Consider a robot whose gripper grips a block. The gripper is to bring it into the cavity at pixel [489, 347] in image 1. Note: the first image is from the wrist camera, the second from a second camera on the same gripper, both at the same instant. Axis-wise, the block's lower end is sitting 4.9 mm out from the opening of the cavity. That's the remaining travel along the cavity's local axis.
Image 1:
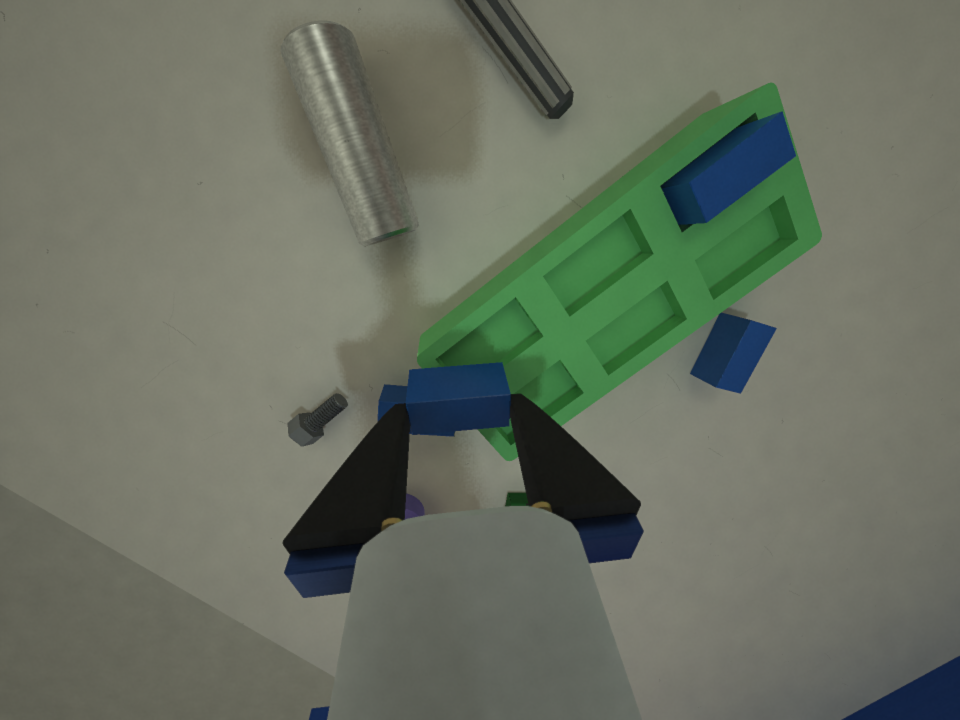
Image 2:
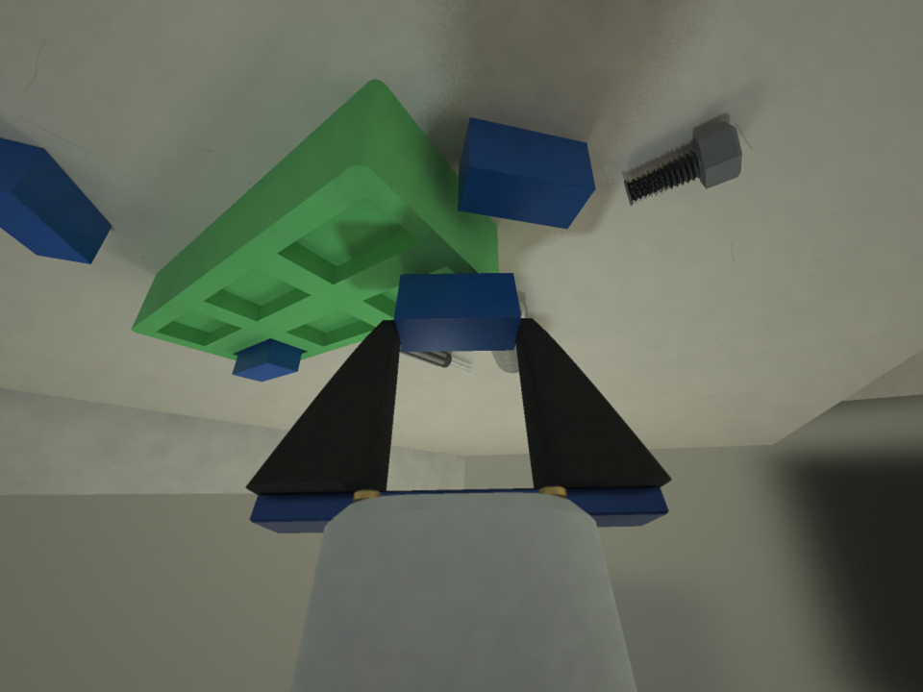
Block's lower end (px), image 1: (457, 381)
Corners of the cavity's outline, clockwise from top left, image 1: (435, 359), (515, 297), (543, 336), (466, 394)
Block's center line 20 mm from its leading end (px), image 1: (459, 412)
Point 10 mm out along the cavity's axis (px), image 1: (493, 354)
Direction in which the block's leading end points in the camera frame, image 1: [-0.10, -0.57, 0.81]
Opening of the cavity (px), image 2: (419, 297)
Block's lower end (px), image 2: (457, 291)
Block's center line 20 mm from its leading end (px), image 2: (457, 331)
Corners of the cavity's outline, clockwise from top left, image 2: (362, 300), (447, 266), (479, 294), (399, 321)
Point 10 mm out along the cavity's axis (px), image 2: (418, 318)
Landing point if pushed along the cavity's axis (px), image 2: (457, 280)
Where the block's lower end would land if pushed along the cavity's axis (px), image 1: (456, 377)
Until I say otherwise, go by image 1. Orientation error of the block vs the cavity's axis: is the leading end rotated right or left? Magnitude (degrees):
Right, 5.5°
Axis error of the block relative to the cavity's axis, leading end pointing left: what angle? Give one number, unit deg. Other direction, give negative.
-5.5
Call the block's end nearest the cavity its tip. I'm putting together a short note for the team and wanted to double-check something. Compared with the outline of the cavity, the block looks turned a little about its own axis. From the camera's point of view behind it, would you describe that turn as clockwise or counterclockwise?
Clockwise
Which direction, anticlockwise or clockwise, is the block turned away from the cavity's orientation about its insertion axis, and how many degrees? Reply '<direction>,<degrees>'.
clockwise,33.9
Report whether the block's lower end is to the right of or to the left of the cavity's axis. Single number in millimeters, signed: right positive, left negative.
-19
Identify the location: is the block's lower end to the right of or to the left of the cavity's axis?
Left
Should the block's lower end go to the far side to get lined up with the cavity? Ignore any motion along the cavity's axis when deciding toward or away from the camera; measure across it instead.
No
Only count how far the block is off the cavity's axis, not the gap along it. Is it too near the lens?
No
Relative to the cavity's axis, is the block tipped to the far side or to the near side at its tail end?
Far side
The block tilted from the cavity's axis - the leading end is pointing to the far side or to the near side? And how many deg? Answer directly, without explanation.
Near side, 14.9°
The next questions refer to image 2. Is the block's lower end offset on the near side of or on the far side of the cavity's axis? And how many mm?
Near side, 15 mm
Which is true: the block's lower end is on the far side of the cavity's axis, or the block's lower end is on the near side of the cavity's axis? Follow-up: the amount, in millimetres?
Near side, 15 mm
